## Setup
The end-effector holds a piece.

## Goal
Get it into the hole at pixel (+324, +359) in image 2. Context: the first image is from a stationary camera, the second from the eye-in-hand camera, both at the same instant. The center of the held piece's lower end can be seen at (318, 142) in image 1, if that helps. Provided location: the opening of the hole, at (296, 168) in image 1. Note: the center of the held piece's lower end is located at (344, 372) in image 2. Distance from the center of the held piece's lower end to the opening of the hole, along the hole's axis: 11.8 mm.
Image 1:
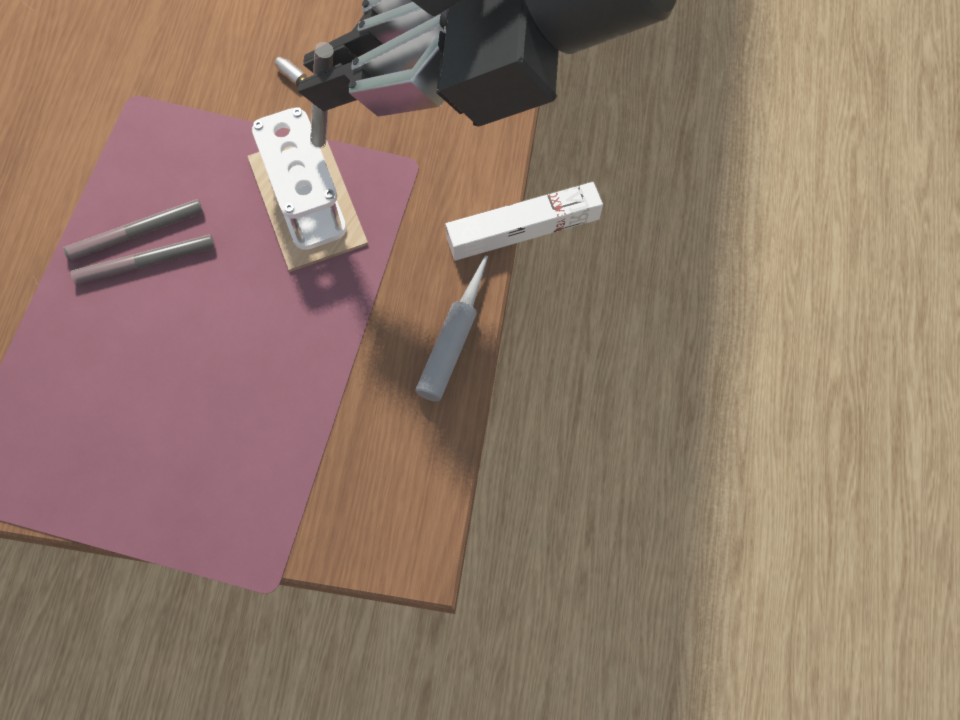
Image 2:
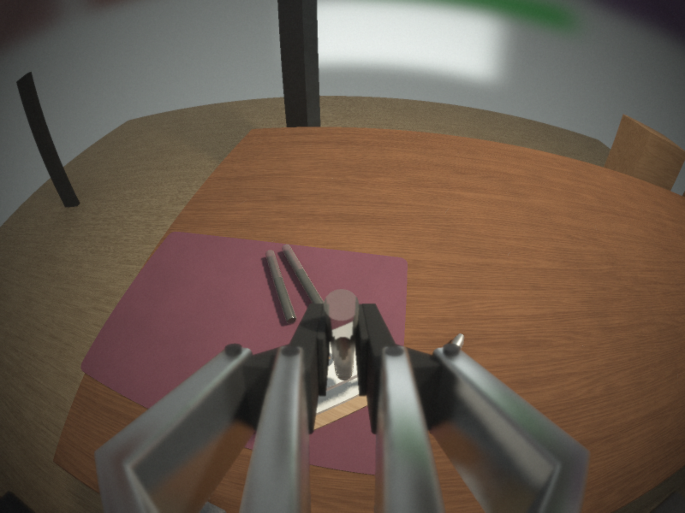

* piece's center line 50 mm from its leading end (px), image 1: (320, 99)
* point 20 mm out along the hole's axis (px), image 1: (290, 151)
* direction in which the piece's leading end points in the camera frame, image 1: [-0.19, 0.32, 0.93]
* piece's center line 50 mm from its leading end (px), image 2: (343, 349)
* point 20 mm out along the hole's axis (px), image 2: (322, 345)
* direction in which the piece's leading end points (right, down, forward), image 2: [0.01, 0.57, 0.82]
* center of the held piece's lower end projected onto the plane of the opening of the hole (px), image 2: (344, 379)
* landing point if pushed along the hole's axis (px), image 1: (320, 152)
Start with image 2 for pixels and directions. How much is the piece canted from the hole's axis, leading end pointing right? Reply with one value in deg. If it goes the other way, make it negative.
2
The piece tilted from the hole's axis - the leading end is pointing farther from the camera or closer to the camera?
farther
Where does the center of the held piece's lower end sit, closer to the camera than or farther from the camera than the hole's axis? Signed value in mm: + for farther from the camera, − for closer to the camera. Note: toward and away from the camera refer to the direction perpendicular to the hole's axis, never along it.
-15.6
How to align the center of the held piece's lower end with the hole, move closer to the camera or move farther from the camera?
farther
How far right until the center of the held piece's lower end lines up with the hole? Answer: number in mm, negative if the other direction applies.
-12.1
